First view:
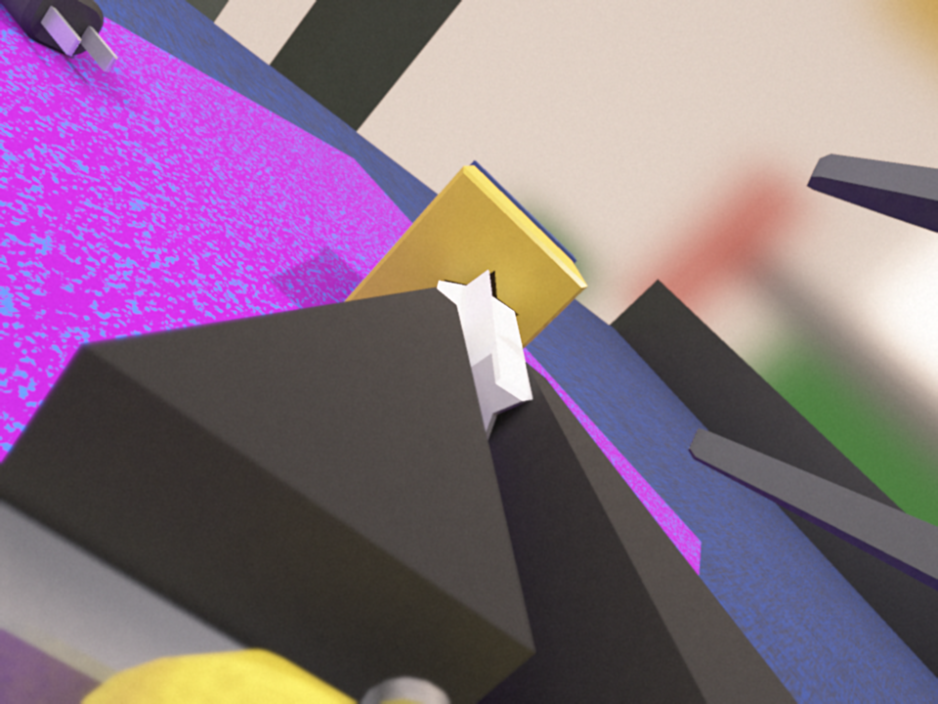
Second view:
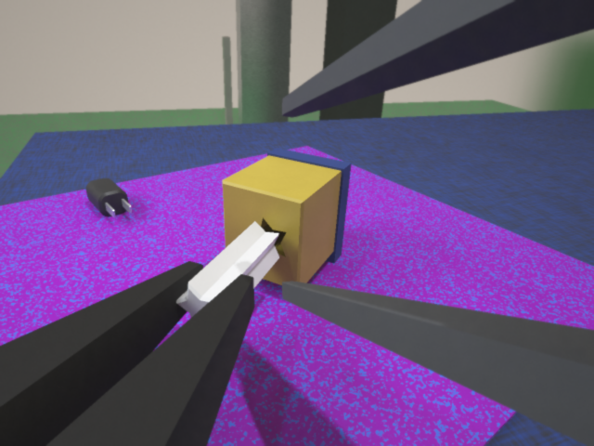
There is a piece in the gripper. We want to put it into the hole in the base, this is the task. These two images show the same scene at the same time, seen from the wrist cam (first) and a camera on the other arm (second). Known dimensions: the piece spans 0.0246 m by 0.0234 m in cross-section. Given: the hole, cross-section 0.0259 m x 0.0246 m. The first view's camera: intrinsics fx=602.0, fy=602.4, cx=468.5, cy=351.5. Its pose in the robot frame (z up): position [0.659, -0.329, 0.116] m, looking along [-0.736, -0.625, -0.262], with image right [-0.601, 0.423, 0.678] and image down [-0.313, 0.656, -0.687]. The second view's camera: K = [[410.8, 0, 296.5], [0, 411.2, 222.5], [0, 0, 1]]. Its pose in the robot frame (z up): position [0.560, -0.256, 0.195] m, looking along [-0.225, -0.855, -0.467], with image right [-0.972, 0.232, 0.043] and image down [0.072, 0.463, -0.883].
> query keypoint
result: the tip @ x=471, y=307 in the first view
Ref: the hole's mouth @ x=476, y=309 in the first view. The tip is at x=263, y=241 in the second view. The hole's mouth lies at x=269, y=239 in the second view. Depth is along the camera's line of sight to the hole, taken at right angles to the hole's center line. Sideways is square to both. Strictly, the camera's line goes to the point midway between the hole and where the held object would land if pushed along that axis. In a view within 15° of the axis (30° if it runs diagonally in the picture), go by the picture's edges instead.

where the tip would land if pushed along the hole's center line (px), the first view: x=472, y=304
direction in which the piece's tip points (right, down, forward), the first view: [0.00, -0.36, 0.93]
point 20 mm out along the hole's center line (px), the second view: x=249, y=256
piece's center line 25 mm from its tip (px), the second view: x=241, y=263
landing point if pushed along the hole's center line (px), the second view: x=266, y=238
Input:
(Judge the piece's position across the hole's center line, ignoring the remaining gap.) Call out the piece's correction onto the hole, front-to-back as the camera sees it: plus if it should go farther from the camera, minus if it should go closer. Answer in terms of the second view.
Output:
-1.1 mm
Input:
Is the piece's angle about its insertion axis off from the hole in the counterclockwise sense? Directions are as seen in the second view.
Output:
Yes.
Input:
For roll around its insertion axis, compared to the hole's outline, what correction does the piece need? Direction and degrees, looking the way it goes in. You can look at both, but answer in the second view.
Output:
Clockwise 2°
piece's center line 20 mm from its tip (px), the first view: x=471, y=327
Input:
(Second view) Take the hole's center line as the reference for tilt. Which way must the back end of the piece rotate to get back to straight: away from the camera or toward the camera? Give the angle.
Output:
Away from the camera, 3°
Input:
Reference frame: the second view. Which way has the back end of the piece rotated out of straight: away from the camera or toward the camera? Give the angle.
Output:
Toward the camera, 3°
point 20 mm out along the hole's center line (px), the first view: x=472, y=325
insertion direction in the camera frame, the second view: [0.46, -0.40, 0.80]
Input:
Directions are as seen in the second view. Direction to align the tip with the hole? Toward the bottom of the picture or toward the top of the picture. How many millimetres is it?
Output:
1.5 mm down
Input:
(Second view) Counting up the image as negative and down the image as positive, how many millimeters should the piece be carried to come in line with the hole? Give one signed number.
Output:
+1.5 mm
